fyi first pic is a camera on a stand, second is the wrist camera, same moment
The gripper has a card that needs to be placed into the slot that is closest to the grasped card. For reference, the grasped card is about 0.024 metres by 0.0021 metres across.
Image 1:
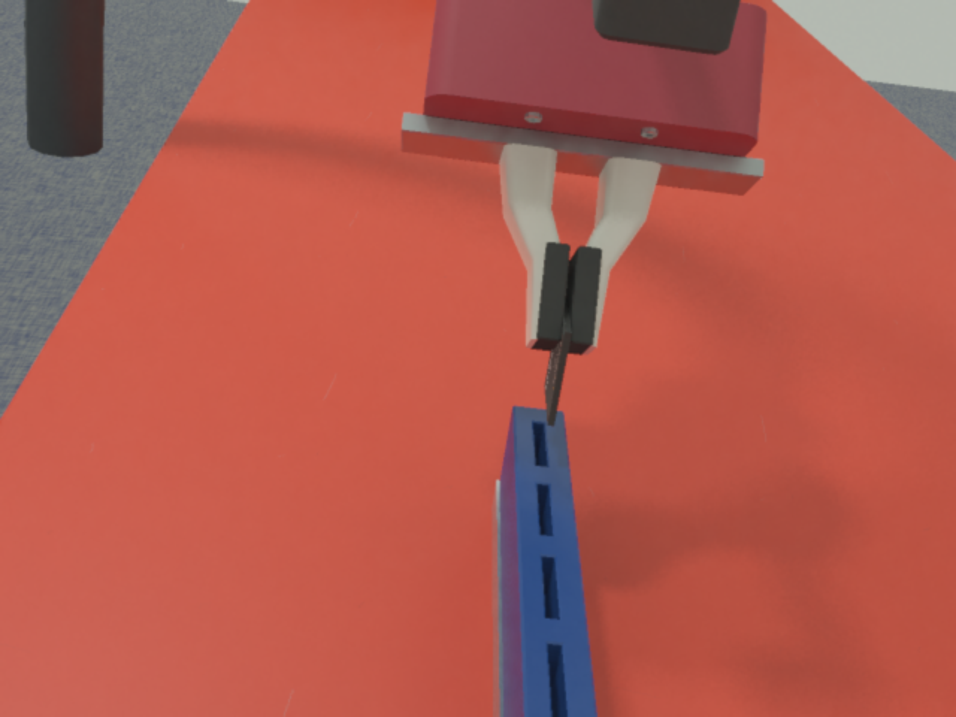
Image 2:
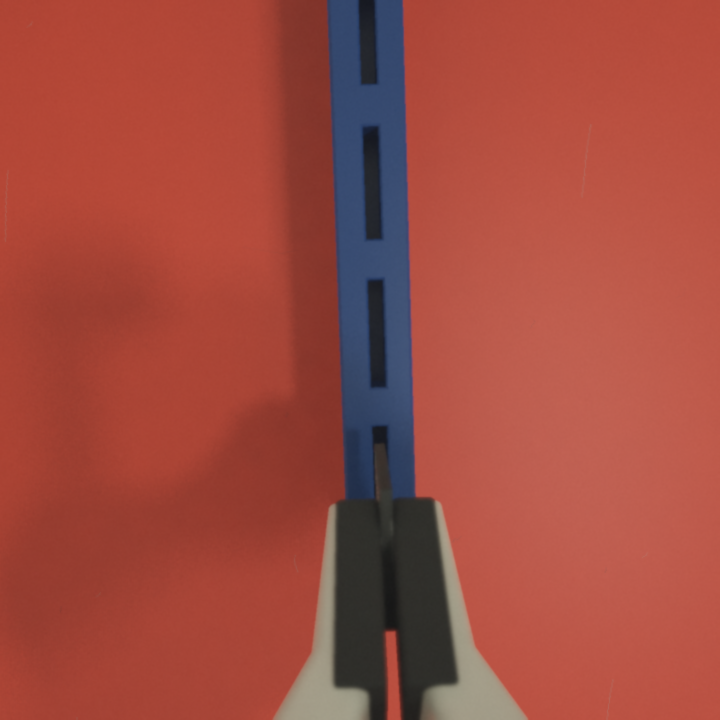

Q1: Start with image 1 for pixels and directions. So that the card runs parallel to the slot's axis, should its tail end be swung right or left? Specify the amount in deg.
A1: 0°
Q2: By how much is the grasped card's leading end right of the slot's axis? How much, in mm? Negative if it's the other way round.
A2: 0.5
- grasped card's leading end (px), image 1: (548, 406)
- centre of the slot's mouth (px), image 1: (540, 443)
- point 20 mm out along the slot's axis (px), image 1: (550, 388)
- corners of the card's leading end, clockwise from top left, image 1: (543, 386), (550, 387), (554, 426), (547, 425)
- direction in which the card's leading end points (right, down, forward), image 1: [-0.13, 0.87, 0.47]
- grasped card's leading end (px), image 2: (381, 497)
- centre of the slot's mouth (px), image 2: (381, 478)
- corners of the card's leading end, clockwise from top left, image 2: (374, 443), (384, 443), (387, 550), (377, 551)
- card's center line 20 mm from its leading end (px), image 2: (384, 533)
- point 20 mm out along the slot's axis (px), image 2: (384, 507)
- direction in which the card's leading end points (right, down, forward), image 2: [0.00, -0.09, 1.00]
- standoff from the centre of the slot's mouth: 13.7 mm
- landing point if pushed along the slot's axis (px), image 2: (379, 479)
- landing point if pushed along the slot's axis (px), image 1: (542, 443)
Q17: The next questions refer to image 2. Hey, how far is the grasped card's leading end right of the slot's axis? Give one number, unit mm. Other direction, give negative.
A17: -0.6
